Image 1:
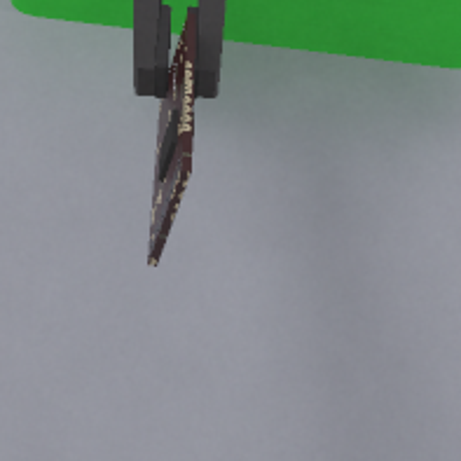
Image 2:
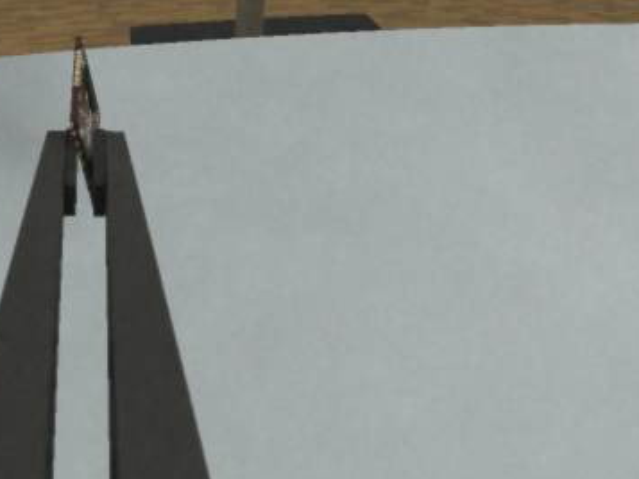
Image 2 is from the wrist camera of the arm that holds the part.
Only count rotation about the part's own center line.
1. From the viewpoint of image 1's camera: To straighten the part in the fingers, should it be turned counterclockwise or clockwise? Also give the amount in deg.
Counterclockwise, 13.1°

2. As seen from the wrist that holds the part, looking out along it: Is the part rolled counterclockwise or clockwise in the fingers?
Counterclockwise

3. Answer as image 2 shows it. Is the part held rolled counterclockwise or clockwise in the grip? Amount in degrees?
Counterclockwise, 13.1°

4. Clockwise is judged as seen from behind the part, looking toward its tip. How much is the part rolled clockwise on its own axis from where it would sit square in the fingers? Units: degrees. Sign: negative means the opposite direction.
-13.1
